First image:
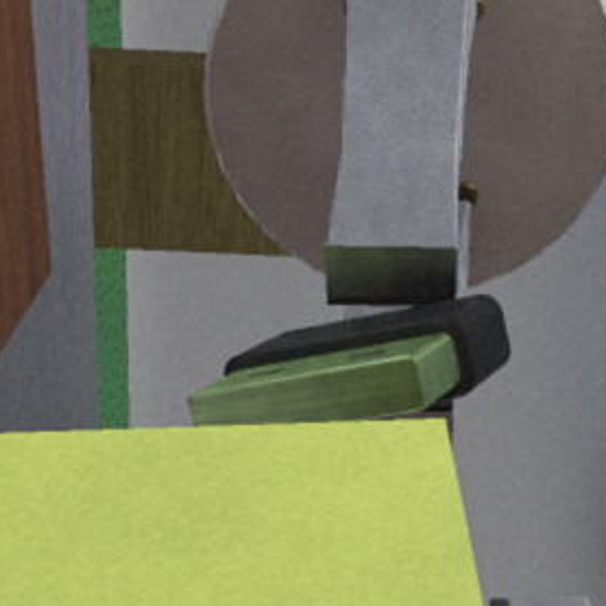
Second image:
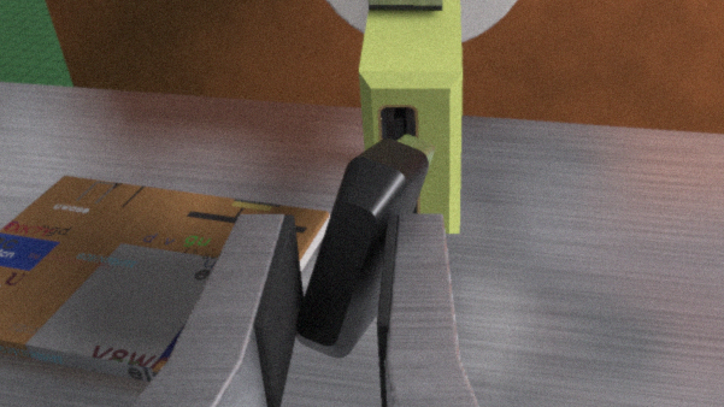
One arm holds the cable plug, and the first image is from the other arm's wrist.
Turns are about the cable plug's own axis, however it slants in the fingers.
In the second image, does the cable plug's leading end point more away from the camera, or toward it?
away
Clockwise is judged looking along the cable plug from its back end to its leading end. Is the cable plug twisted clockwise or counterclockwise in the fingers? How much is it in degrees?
19° clockwise
